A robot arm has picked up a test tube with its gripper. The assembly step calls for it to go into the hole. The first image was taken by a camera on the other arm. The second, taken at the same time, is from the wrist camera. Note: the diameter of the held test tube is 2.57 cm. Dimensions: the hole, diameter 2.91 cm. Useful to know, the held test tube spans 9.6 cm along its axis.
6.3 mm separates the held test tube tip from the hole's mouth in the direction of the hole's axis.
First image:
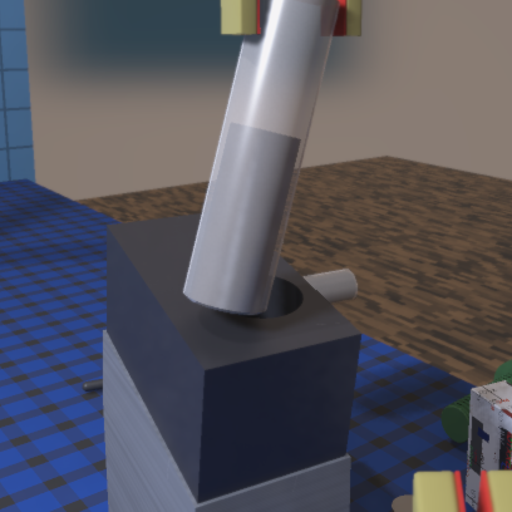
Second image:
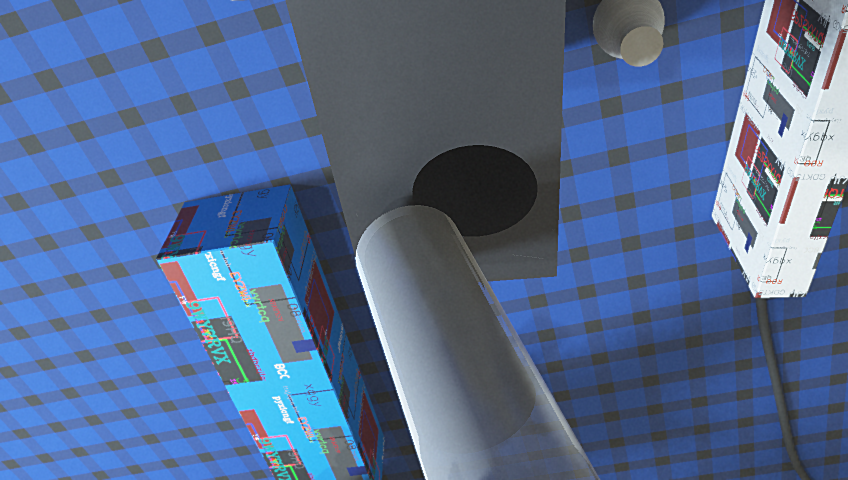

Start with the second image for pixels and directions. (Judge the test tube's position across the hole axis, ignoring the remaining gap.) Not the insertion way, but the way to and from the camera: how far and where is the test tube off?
11.9 mm too far from the camera
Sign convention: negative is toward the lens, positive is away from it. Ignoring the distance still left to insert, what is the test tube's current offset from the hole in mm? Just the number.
11.9
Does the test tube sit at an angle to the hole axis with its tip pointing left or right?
Left
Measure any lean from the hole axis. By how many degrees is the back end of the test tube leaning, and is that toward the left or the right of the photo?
15°, toward the right.
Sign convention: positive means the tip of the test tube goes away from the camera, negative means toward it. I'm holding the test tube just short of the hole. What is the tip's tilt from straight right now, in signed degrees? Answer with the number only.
13
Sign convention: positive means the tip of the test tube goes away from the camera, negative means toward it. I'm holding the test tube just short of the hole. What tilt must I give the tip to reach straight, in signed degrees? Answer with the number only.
-13
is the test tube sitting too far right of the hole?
no
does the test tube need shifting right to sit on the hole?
yes
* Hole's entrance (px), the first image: (259, 295)
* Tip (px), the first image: (224, 302)
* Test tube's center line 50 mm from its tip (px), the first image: (263, 142)
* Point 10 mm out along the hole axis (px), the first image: (261, 267)
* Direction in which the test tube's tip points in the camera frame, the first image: [-0.23, 0.97, 0.02]
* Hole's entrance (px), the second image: (474, 193)
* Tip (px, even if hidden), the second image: (407, 249)
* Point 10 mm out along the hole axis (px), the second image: (476, 224)
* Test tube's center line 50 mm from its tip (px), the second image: (472, 397)
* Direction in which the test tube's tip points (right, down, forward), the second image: [-0.26, -0.53, 0.81]
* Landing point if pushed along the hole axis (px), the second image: (408, 230)
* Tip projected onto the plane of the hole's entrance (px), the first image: (223, 320)
